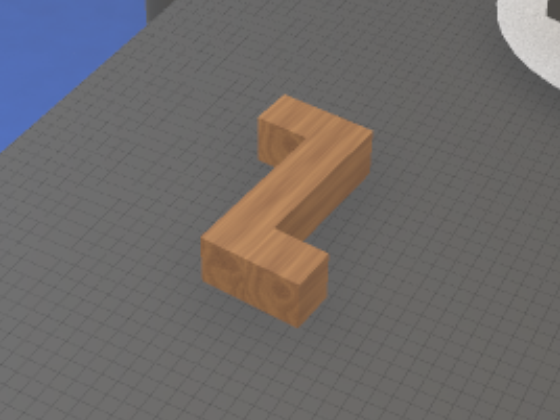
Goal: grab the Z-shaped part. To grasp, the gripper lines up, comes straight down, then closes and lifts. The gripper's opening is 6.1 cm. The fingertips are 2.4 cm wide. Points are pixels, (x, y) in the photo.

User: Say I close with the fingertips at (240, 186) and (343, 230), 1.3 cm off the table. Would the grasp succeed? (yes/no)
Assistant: yes
